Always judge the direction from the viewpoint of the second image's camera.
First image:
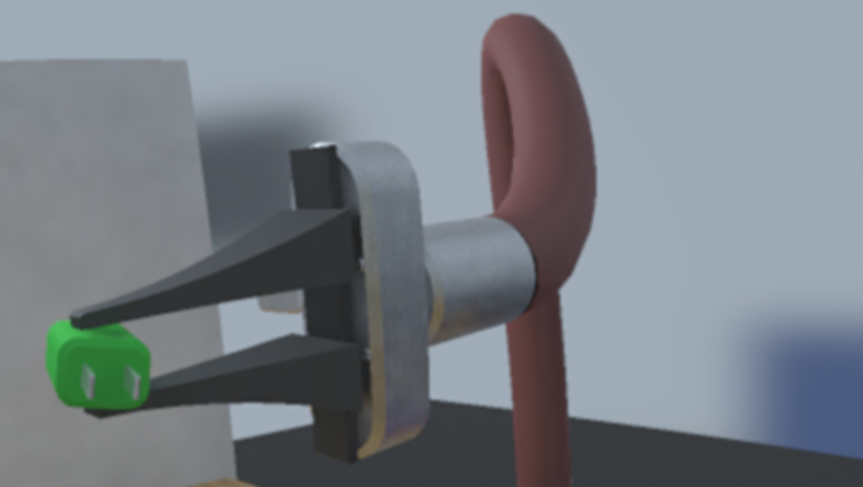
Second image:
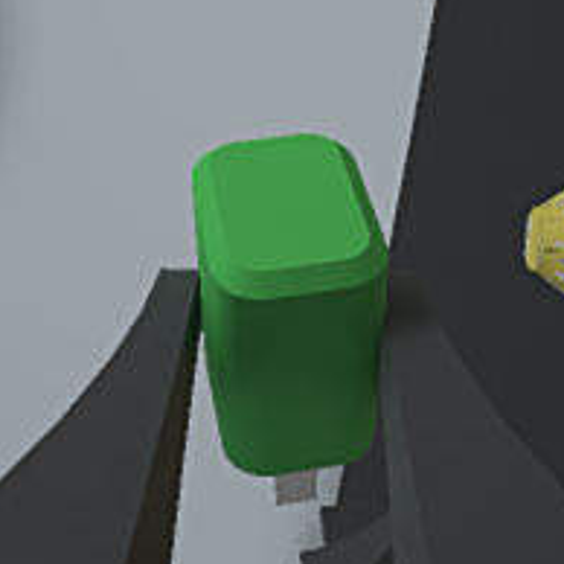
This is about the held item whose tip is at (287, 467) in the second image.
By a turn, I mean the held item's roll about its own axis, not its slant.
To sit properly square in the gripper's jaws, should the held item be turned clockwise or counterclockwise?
clockwise
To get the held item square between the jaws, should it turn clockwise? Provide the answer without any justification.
yes
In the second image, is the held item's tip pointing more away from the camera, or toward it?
away
